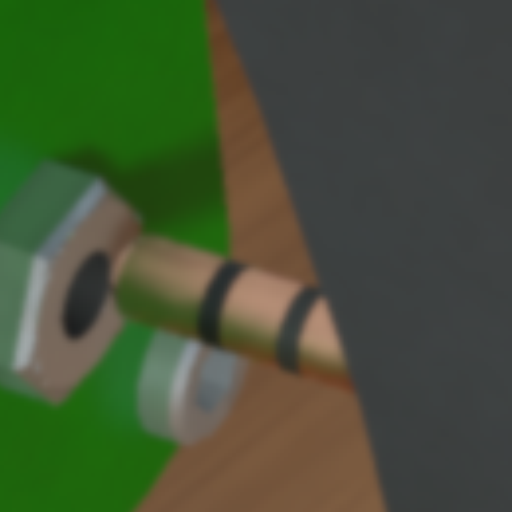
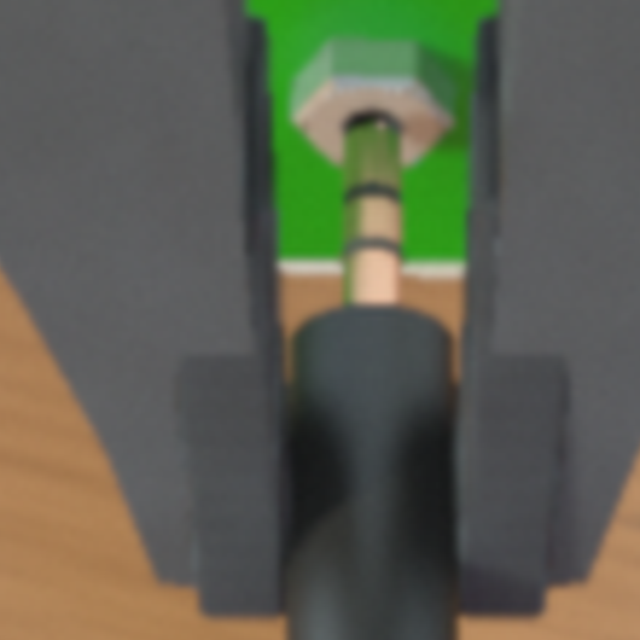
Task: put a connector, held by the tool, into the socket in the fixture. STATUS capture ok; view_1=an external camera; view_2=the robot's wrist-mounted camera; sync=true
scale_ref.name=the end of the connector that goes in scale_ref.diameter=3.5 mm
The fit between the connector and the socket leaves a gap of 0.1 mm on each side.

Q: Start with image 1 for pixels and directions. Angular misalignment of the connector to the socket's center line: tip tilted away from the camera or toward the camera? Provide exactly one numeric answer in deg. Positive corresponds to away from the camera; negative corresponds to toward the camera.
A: -0.9
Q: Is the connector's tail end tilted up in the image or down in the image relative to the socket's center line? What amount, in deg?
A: up, 1.1 degrees
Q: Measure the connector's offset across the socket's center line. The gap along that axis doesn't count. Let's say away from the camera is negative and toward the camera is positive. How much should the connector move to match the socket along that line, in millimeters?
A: -1.6 mm
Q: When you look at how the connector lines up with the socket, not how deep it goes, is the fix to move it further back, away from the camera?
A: Yes
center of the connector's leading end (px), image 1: [126, 272]
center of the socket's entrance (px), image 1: [86, 295]
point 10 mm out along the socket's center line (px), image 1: [303, 371]
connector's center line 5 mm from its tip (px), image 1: [237, 308]
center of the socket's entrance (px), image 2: [372, 127]
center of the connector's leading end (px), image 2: [372, 136]
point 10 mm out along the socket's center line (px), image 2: [368, 275]
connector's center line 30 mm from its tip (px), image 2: [372, 602]
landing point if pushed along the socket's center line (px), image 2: [373, 105]
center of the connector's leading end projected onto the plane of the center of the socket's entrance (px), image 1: [81, 257]
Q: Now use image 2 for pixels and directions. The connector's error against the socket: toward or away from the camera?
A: Toward
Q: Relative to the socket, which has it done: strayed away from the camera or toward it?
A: toward
